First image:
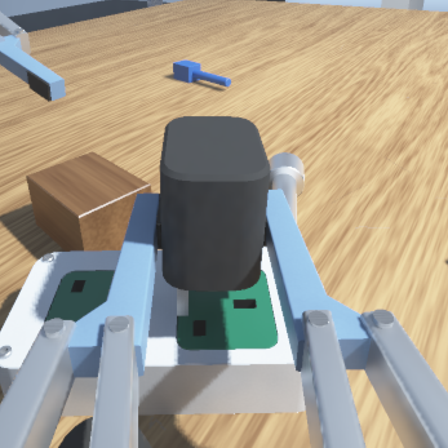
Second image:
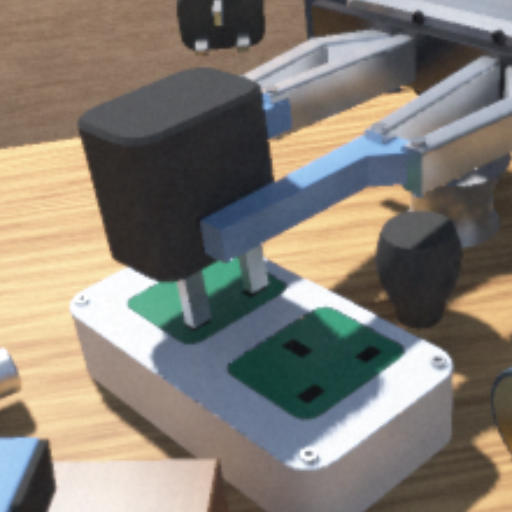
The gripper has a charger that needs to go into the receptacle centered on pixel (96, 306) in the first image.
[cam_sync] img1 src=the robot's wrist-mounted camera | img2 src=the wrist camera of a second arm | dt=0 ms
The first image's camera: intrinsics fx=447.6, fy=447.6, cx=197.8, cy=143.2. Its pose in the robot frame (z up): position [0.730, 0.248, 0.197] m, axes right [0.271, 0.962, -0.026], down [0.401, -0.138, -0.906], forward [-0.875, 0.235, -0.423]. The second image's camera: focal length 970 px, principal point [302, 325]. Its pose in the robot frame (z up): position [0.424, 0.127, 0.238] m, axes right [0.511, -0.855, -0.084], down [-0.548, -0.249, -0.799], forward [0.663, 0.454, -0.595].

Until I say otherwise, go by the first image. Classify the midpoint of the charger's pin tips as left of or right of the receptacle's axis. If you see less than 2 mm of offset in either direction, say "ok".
right
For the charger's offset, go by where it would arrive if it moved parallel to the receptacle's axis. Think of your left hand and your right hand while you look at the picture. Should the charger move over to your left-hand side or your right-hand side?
It should move over to the left-hand side.
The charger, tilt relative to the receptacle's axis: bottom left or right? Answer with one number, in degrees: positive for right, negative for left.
-2
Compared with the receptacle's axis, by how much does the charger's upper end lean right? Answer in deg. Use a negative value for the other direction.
2
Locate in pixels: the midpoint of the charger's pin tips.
[208, 287]
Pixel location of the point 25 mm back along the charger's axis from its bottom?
[210, 232]
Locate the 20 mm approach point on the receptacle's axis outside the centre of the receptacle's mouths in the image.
[89, 264]
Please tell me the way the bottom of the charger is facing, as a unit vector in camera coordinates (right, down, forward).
[-0.01, 0.90, 0.43]
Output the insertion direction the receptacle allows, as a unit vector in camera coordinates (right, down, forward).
[0.03, 0.91, 0.42]
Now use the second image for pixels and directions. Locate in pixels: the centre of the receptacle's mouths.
[315, 359]
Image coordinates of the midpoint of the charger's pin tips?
[207, 293]
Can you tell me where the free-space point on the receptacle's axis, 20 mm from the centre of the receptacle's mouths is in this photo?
[310, 299]
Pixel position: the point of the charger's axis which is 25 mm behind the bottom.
[193, 219]
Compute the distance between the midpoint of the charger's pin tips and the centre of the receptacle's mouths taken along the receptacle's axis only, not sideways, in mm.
5
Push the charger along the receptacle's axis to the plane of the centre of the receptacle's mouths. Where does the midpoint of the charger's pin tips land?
[210, 307]
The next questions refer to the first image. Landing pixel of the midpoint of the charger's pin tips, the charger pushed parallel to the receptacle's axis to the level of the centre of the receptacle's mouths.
[208, 297]
